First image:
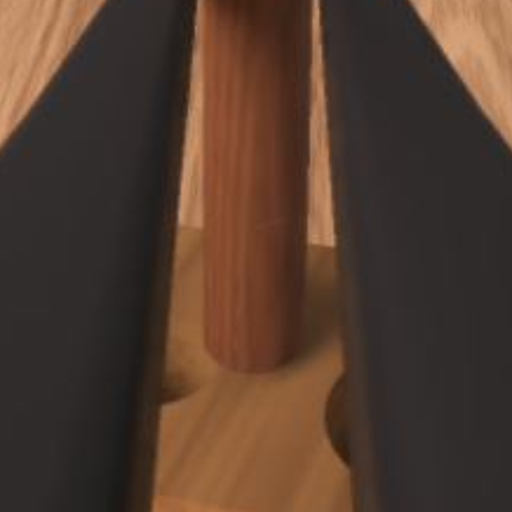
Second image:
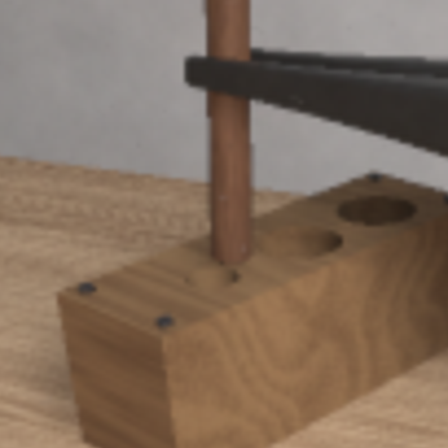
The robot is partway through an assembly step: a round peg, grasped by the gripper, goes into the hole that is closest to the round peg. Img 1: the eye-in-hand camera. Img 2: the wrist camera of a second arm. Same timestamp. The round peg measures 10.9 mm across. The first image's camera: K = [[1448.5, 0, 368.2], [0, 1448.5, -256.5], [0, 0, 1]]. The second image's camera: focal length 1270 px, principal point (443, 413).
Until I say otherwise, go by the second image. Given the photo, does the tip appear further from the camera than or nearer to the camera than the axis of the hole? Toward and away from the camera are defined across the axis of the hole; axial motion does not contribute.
further
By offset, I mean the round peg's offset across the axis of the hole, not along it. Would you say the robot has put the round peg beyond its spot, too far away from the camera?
Yes
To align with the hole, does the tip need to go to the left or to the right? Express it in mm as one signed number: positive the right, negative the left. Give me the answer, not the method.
-5.5
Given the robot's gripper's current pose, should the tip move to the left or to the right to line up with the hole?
left
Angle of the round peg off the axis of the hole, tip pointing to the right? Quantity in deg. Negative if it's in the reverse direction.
-5
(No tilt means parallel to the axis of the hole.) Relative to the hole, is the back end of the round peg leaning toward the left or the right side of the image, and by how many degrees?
Toward the right side, 5 degrees
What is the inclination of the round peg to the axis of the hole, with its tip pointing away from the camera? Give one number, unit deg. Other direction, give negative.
-1
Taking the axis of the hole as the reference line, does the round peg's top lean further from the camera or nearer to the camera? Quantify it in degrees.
1° further
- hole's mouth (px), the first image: (155, 361)
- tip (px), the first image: (254, 341)
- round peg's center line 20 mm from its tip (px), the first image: (256, 180)
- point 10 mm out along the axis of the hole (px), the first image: (149, 279)
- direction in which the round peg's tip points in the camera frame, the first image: [-0.03, 0.95, 0.30]
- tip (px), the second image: (231, 257)
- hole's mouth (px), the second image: (212, 278)
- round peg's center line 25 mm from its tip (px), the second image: (230, 166)
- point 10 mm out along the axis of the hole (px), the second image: (208, 242)
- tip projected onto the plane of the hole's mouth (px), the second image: (231, 262)
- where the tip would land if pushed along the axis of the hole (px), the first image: (255, 354)
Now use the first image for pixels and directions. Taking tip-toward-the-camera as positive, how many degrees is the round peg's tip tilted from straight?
-3 degrees
